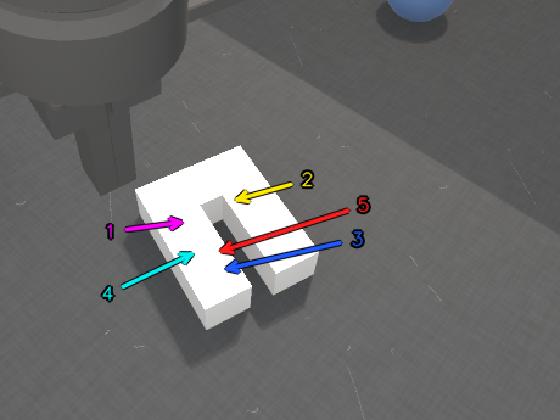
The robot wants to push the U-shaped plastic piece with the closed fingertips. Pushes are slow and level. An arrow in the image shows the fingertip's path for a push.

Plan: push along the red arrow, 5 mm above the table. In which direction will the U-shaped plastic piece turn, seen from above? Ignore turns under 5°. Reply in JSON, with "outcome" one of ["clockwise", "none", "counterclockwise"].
{"outcome": "clockwise"}
